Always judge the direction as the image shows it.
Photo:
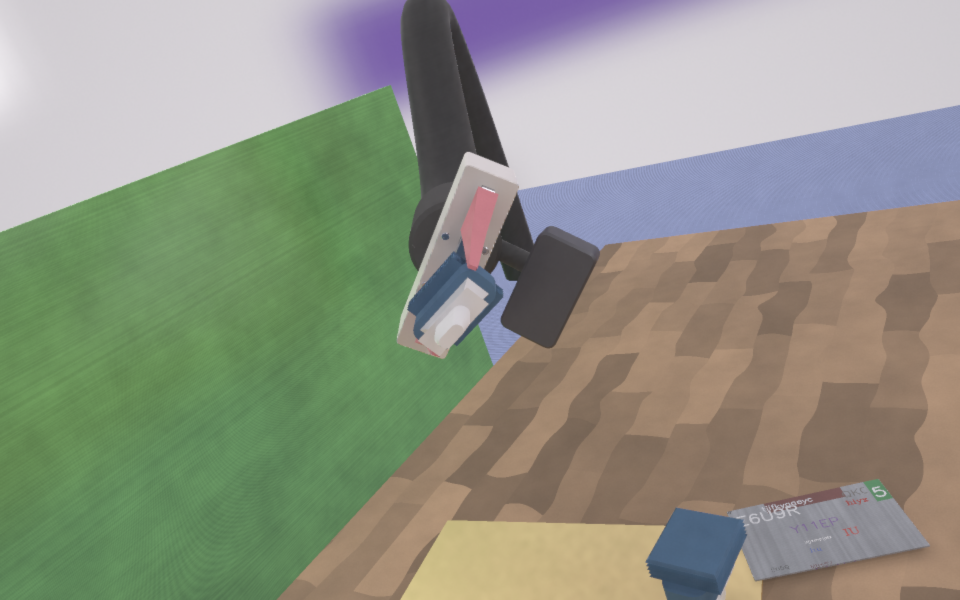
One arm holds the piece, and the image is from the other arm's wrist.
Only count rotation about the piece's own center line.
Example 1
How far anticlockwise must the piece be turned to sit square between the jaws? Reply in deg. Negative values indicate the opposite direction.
+18

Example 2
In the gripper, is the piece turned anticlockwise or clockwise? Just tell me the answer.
Clockwise
